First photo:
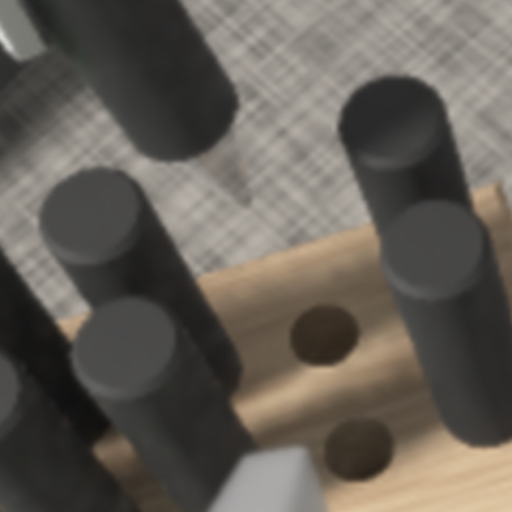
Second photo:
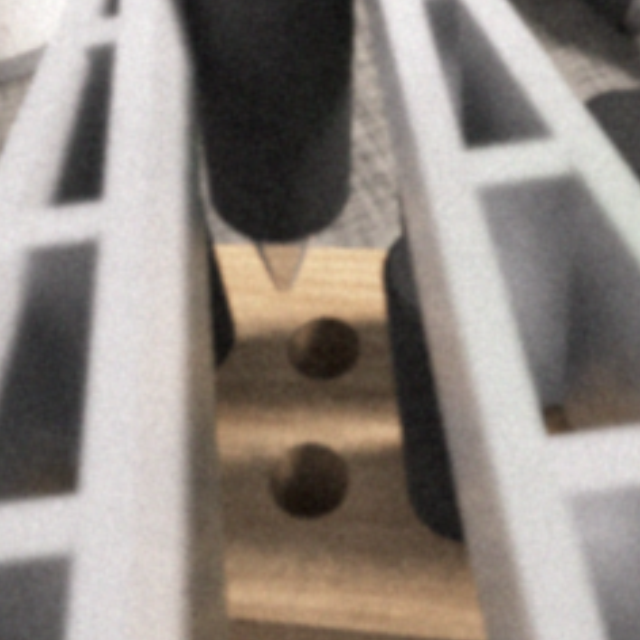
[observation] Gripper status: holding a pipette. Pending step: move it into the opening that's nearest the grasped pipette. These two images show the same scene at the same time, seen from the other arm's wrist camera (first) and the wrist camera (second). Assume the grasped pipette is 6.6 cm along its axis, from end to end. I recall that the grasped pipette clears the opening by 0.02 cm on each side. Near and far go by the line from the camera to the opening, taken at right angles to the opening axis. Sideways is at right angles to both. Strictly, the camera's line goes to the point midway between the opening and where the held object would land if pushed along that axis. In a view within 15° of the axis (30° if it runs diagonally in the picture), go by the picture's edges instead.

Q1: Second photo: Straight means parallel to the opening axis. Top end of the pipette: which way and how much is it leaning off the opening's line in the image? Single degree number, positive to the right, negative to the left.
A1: 5°
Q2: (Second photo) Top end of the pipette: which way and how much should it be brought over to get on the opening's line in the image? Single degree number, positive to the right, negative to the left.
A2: -5°
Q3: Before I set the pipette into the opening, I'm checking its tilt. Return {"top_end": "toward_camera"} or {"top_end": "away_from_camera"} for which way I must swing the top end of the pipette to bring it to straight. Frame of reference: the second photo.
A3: {"top_end": "away_from_camera"}
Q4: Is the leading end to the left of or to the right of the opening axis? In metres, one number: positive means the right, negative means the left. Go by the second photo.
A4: +0.0021
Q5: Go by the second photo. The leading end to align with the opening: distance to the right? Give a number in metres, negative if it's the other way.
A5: -0.0021
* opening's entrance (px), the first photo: (324, 335)
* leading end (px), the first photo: (244, 202)
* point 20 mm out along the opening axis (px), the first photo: (292, 269)
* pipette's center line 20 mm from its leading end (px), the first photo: (180, 110)
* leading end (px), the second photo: (284, 284)
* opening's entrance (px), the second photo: (308, 479)
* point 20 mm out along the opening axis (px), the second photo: (290, 397)
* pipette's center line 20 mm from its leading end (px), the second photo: (278, 178)
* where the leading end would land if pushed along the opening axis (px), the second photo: (322, 470)
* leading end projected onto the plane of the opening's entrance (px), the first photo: (316, 347)
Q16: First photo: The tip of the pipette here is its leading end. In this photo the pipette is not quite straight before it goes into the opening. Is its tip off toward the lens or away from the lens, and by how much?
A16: Toward the lens, 6°
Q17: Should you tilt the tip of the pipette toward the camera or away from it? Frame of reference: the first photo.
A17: away
